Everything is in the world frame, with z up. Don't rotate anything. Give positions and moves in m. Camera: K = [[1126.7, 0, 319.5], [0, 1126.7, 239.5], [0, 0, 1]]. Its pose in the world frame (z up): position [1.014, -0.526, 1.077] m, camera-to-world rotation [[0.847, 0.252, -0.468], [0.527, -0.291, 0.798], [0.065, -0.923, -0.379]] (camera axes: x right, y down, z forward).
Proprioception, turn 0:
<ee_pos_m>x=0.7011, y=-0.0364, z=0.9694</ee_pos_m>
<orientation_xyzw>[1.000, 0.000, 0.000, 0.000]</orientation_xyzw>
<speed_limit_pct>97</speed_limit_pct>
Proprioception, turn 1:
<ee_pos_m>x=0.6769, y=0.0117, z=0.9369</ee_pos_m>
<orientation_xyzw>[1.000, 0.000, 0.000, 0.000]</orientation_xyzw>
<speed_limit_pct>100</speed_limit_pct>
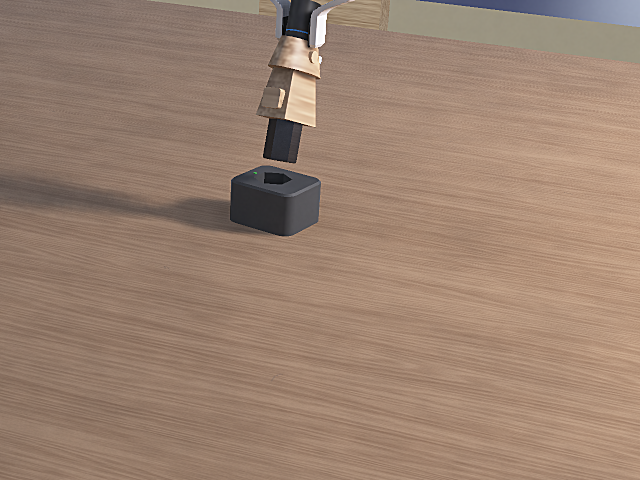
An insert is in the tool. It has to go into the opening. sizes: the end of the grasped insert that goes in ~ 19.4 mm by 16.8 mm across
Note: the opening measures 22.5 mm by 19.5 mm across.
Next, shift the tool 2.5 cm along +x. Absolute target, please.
x=0.7019, y=0.0117, z=0.9369
